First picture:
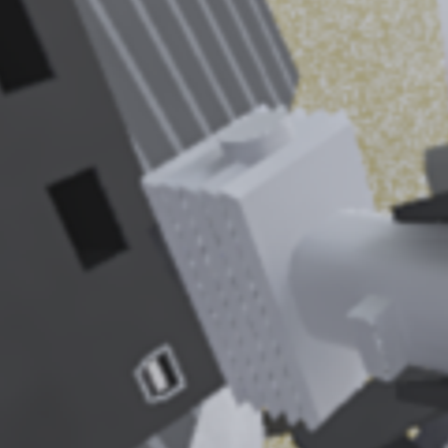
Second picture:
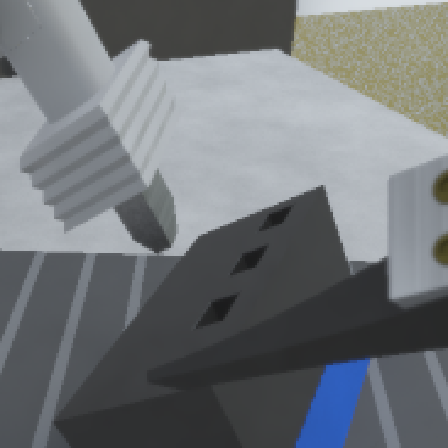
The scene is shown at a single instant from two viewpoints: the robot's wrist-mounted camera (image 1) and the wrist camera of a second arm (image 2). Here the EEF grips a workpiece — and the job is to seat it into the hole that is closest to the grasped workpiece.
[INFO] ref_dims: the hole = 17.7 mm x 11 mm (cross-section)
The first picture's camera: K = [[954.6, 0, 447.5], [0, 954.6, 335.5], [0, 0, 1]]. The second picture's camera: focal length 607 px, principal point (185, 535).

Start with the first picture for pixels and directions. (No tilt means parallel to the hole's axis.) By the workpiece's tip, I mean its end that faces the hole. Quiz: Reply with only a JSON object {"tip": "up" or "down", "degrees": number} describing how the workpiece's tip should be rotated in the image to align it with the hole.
{"tip": "down", "degrees": 8}
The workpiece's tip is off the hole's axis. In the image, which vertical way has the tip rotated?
Up
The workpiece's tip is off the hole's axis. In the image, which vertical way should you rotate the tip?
Down
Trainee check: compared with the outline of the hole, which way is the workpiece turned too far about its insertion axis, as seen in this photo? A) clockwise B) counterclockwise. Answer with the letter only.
B
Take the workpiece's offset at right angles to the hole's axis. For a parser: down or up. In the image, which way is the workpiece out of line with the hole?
down
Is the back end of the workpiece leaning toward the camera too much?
No
